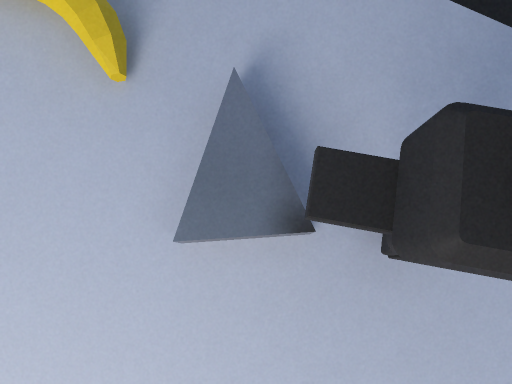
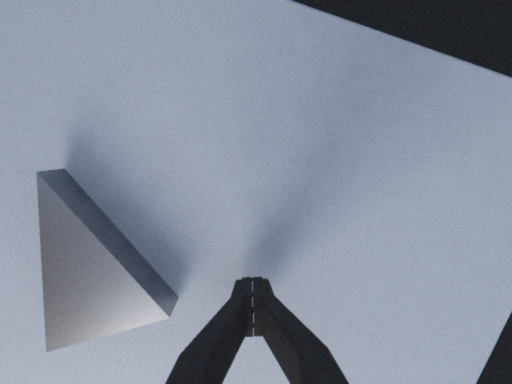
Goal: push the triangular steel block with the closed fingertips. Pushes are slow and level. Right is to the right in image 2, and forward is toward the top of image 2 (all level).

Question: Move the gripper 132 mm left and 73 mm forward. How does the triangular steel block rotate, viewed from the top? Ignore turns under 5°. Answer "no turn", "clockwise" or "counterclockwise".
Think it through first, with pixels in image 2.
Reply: The push goes from (252, 295) to (18, 181).
In image 2, it goes mostly left.
The center of mass is at (96, 275).
The push's line passes above the center of mass.
Pushing left, above the center of mass, turns it counterclockwise.
Answer: counterclockwise
